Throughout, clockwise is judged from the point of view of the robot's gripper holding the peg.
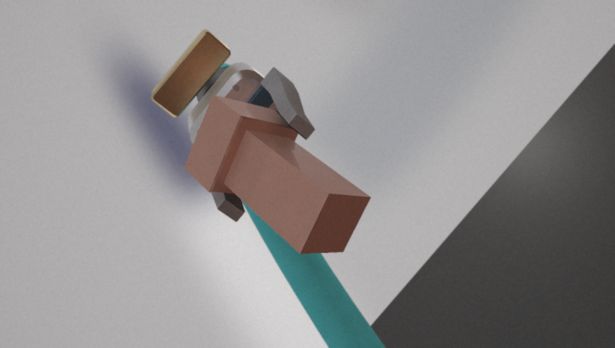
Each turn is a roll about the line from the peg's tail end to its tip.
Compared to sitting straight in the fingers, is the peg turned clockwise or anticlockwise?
Clockwise
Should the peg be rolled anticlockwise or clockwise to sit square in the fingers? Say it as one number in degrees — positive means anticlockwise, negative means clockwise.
17
